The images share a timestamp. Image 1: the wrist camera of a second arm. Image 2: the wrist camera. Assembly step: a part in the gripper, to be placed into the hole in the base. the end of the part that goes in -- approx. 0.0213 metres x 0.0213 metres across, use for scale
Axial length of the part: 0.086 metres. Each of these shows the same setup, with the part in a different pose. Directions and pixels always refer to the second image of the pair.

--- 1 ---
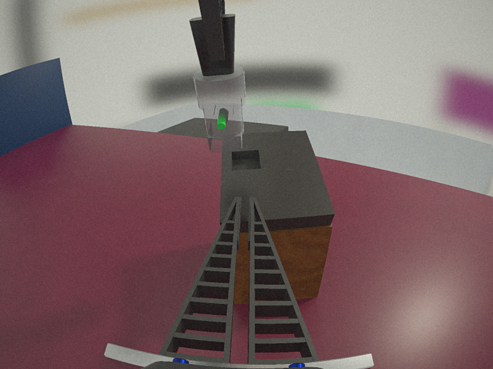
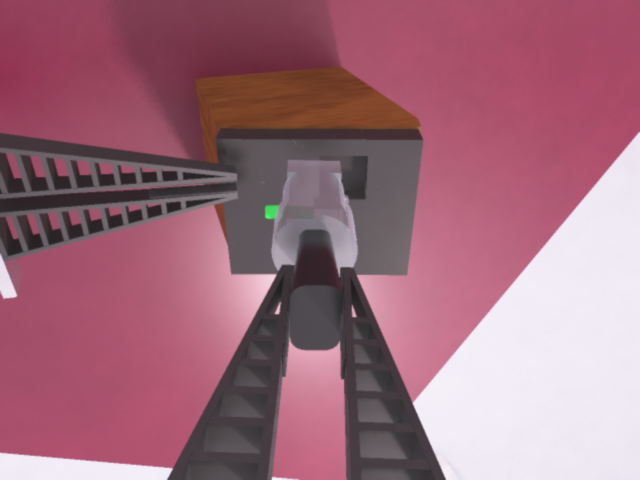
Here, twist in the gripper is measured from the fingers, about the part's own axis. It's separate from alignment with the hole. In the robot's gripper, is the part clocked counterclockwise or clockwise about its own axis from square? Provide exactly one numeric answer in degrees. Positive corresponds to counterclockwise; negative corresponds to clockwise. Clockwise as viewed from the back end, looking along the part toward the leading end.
0.0
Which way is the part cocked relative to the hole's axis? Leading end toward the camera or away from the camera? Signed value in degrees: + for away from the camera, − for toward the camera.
-0.1
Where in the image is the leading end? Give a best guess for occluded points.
(313, 182)

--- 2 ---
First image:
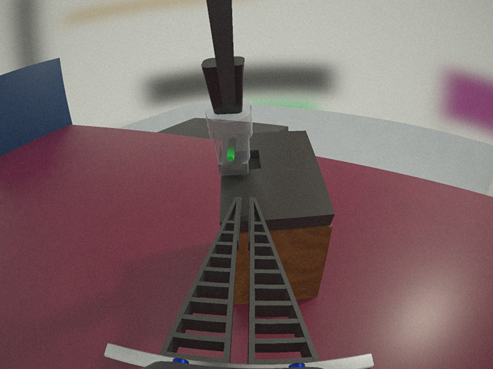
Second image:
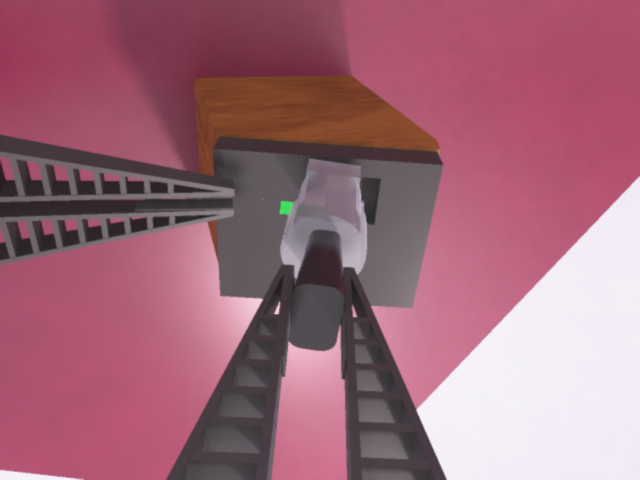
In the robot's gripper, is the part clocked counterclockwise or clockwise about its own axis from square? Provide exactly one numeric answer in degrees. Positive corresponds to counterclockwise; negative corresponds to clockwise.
-5.1
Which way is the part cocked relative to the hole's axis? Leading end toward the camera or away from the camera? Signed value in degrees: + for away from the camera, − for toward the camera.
0.4
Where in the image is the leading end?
(331, 184)

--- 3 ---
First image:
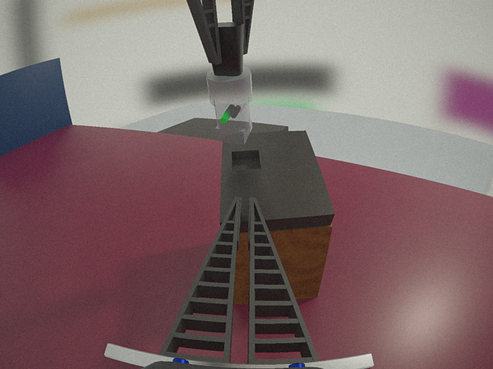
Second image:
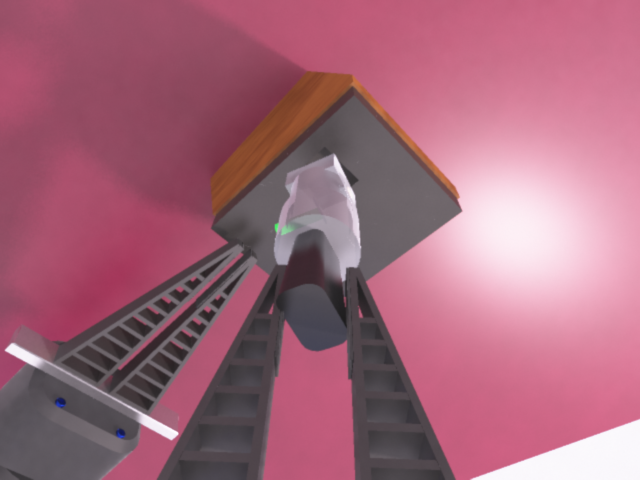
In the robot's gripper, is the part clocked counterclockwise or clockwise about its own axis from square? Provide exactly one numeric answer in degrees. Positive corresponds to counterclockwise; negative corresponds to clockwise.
27.2
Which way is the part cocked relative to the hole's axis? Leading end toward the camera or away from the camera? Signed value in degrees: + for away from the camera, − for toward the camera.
0.3
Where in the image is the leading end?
(321, 183)
